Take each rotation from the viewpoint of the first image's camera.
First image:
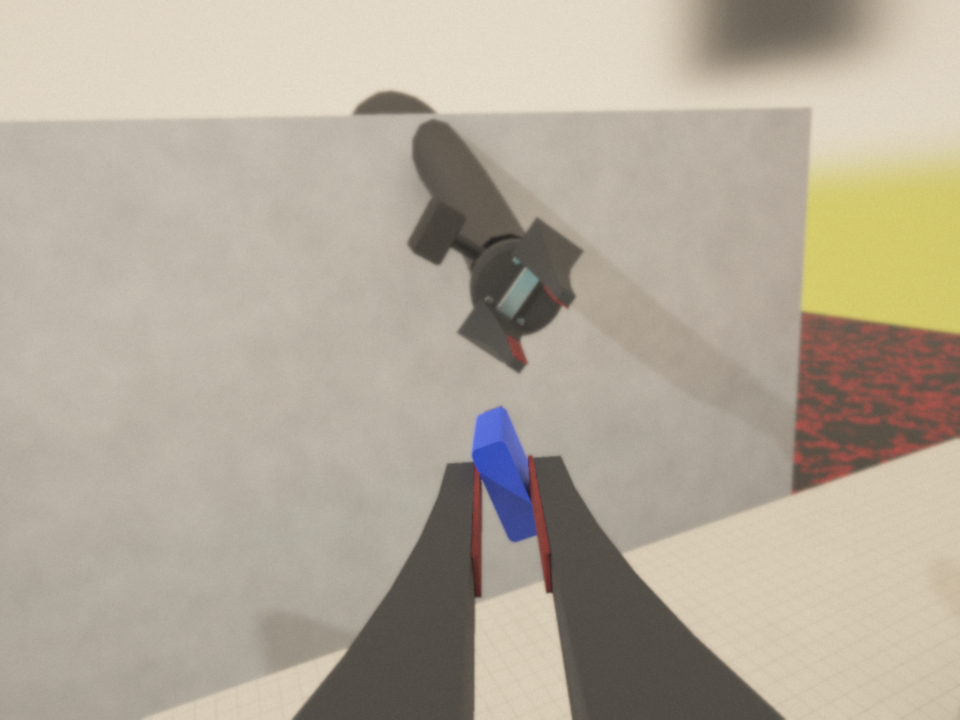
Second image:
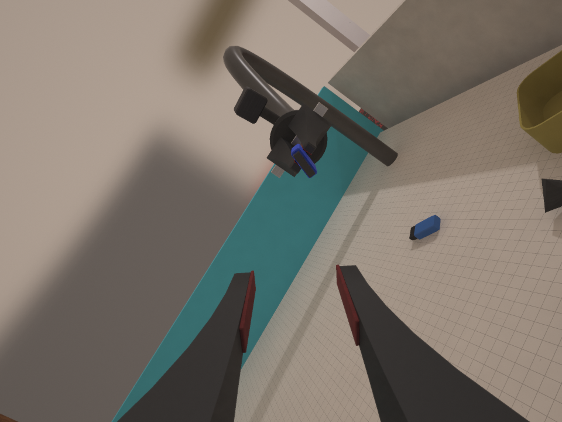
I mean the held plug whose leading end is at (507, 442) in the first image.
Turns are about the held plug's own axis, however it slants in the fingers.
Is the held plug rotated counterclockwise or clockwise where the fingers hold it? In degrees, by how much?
Counterclockwise, 18°
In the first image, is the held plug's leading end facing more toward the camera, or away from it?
Away
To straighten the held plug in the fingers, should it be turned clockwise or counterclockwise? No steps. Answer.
Clockwise
